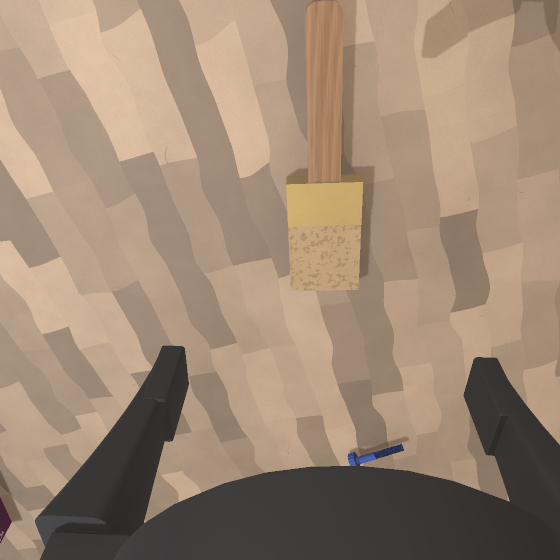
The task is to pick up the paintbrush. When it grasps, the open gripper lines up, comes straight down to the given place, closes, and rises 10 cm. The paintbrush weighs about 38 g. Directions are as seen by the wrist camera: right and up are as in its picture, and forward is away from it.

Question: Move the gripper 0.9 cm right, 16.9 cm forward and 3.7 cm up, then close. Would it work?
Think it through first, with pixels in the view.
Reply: Open fingertips: [252, 261] and [380, 265]
Their height above the table: 0.4 cm
Way in: clear.
The fingers overlap it by 0.8 cm from their tips.
Width at the pads: 4.2 cm
Once gripped, the pads press on it head-on.
Weight: about 38 g
Center of mass: [324, 186], 5.2 cm horizontally from the middle of where it's gripped
The pads can hold that.
Answer: Yes.
